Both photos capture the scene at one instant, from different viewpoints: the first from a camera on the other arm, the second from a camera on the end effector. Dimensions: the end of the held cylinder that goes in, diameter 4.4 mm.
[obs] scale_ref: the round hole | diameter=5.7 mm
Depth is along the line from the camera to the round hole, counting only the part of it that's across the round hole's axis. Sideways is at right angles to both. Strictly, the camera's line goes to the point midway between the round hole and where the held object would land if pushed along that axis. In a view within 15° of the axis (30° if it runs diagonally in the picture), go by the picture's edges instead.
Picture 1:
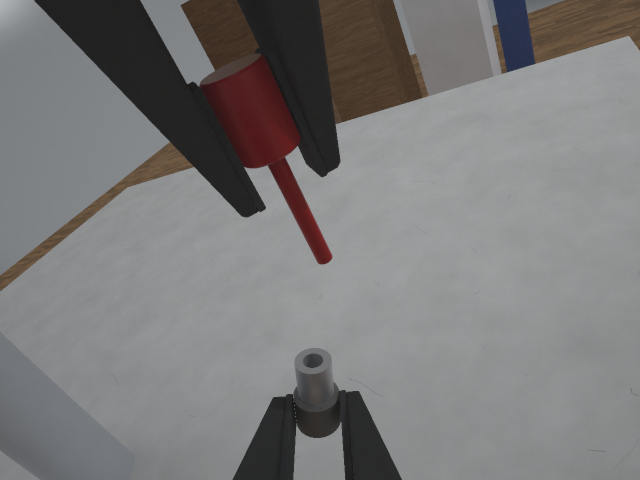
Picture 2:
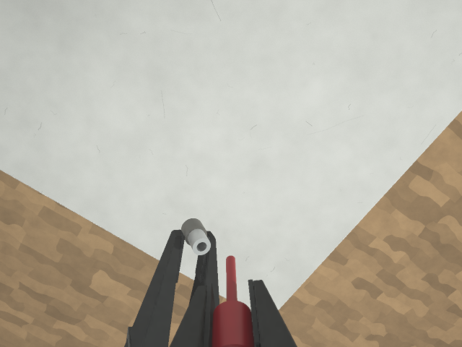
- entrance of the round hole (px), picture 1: x=313, y=360
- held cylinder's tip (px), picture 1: x=325, y=259
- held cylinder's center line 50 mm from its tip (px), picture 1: x=236, y=80
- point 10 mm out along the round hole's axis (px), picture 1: x=310, y=331
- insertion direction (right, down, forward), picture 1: [0.06, 0.89, 0.45]
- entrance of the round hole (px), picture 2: x=201, y=246
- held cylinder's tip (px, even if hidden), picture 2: x=230, y=258
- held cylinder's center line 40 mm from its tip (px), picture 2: x=232, y=329
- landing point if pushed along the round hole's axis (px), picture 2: x=213, y=232
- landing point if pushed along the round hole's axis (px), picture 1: x=331, y=338

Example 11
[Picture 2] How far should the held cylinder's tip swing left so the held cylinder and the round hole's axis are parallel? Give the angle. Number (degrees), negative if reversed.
19

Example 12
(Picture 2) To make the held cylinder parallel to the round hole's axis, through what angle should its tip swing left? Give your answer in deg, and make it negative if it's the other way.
19

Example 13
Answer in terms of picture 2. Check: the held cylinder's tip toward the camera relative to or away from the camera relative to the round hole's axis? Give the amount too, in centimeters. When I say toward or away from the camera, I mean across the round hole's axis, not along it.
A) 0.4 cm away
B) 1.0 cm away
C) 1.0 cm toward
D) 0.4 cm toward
D

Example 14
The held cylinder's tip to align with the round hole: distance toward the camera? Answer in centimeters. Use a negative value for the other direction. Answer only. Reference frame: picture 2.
-0.4

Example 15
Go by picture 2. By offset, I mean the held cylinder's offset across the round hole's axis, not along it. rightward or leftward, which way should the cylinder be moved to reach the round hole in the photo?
leftward

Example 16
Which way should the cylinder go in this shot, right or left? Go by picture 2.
It should go left.
